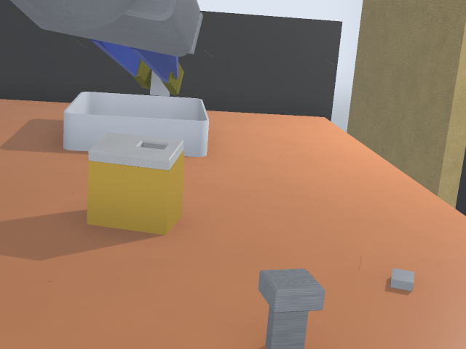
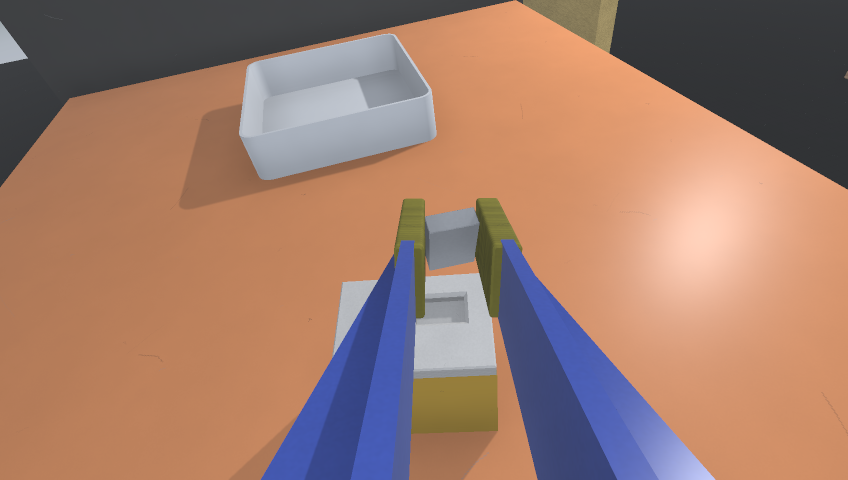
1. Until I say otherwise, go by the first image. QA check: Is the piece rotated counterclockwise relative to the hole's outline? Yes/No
Yes
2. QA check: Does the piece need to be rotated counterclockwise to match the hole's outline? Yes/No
No
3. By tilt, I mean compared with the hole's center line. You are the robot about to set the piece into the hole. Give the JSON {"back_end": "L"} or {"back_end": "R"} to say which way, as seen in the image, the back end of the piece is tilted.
{"back_end": "R"}
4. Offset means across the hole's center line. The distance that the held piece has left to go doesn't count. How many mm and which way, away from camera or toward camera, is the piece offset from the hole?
7 mm toward the camera.
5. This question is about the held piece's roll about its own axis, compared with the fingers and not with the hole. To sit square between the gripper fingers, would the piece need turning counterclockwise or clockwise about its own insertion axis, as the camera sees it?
Clockwise
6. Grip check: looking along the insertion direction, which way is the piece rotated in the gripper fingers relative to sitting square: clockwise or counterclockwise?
Counterclockwise
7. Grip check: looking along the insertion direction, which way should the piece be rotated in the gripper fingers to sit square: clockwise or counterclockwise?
Clockwise
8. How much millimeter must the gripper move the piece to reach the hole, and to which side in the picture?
5 mm to the left
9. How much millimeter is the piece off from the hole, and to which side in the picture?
5 mm to the right
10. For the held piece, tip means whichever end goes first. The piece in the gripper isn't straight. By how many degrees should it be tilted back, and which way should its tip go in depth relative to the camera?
4°, tip toward the camera
